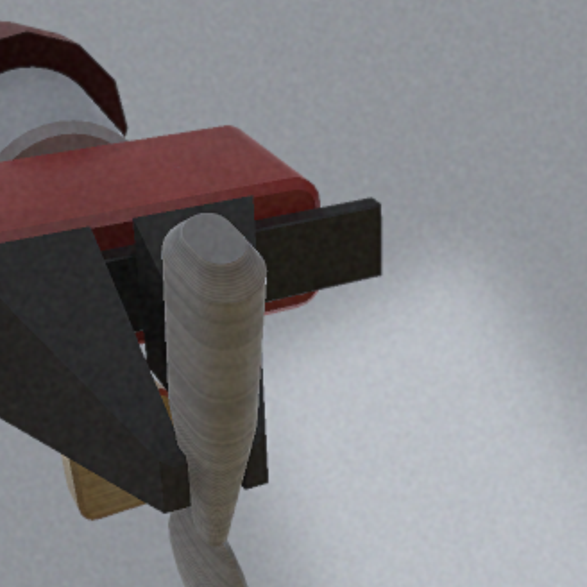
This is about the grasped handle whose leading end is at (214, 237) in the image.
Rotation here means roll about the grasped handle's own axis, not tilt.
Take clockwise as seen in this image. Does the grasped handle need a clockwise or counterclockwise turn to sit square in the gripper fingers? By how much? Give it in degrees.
clockwise, 17.3 degrees
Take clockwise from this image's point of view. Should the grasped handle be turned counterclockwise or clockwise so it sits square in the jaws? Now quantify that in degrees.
clockwise, 17.3 degrees
